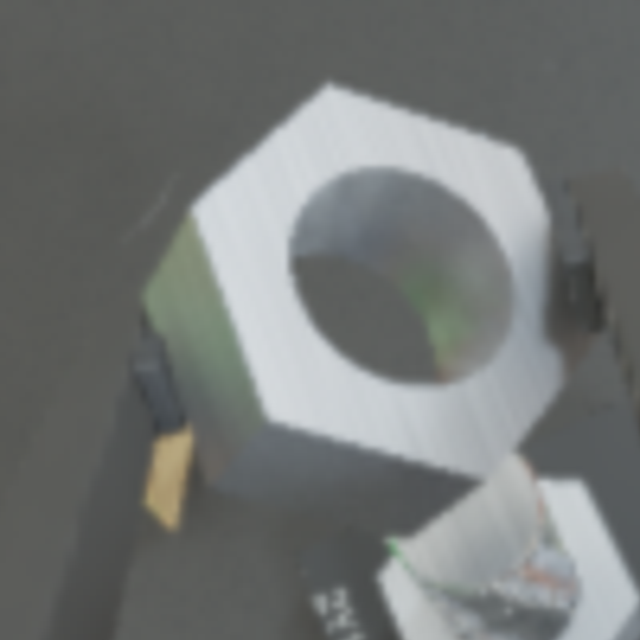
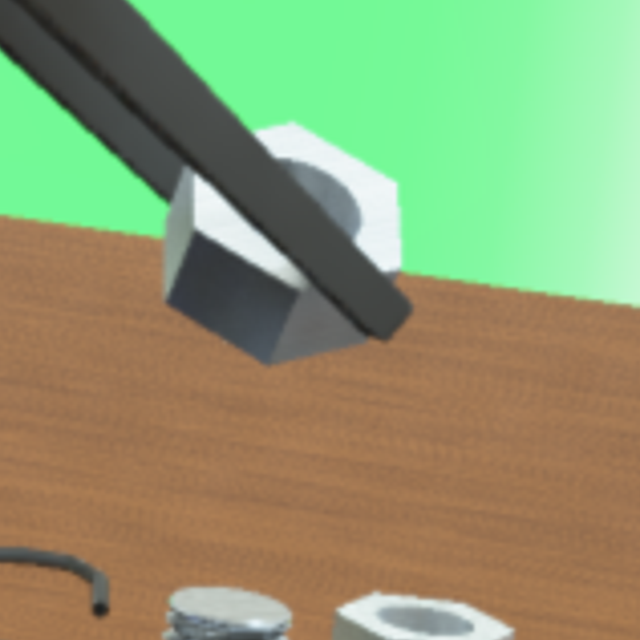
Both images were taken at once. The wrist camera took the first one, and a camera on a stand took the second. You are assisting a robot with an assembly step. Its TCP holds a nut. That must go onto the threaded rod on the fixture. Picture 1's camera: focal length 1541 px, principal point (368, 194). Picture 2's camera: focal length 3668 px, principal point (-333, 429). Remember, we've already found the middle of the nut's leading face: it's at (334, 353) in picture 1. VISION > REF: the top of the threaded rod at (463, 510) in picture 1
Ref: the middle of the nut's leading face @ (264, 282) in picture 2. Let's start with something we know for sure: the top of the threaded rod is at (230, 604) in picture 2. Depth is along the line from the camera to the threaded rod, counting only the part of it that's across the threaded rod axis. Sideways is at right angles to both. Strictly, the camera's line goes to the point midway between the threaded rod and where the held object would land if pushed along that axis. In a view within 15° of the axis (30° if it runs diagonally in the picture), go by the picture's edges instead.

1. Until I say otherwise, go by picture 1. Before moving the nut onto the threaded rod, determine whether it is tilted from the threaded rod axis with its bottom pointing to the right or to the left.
left
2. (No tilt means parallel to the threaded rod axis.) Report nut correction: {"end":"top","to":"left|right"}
{"end":"top","to":"left"}
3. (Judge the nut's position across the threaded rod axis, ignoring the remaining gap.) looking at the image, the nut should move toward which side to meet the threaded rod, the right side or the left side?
the right side
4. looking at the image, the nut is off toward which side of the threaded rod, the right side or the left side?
the left side
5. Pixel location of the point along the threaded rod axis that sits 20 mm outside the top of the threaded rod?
(433, 457)
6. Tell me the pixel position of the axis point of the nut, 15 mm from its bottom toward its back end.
(395, 283)
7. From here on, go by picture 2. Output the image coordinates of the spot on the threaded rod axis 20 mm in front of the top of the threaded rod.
(246, 482)
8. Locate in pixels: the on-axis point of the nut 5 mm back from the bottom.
(273, 260)
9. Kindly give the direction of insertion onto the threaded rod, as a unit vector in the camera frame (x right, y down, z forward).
[-0.09, 0.96, 0.25]
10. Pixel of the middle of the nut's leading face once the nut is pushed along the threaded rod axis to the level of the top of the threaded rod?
(223, 597)
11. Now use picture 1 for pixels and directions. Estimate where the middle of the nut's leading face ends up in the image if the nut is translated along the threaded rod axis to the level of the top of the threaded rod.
(433, 513)
